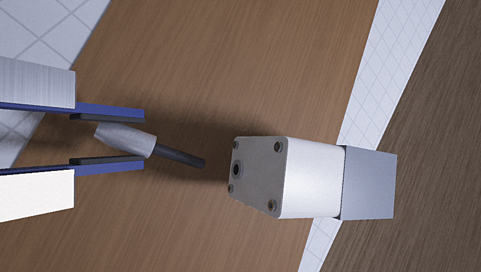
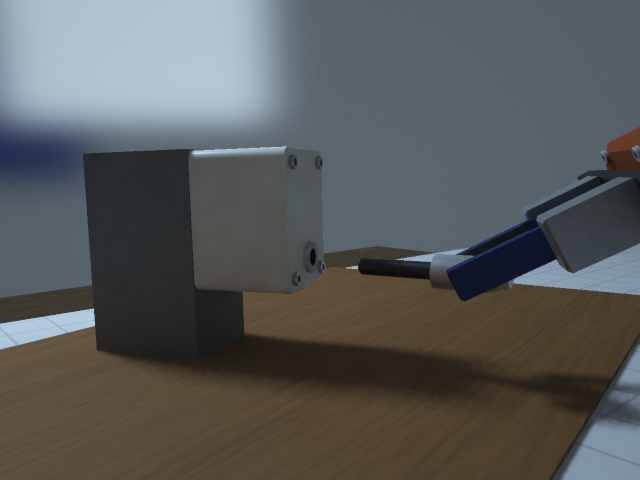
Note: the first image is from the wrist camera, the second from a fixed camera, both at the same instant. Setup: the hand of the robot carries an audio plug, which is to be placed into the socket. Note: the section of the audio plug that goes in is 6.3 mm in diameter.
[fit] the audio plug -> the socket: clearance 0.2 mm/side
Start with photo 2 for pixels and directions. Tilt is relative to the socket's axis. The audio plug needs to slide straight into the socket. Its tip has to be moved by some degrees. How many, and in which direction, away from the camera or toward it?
12 degrees, toward the camera.
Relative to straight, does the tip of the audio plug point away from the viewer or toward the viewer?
away
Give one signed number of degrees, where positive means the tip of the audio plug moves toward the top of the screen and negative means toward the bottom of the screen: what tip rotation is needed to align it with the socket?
-2
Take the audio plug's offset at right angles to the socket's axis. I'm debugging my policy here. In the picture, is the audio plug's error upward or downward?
Downward
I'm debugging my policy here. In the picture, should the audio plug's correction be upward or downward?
Upward
